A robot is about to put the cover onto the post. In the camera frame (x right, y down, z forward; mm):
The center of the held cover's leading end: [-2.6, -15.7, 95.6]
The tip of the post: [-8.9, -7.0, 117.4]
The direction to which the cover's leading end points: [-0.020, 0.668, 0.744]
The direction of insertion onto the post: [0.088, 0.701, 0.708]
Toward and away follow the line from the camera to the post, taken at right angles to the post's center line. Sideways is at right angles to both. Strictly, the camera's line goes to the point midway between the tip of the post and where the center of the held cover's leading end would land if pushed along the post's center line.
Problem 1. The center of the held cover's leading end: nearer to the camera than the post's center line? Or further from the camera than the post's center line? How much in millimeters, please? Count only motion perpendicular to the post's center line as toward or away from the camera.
10.2 mm nearer
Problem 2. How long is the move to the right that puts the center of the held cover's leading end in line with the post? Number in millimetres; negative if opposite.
-6.7
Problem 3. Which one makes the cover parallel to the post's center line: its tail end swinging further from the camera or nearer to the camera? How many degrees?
4 degrees further
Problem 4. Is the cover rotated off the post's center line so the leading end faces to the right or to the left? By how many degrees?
6 degrees left
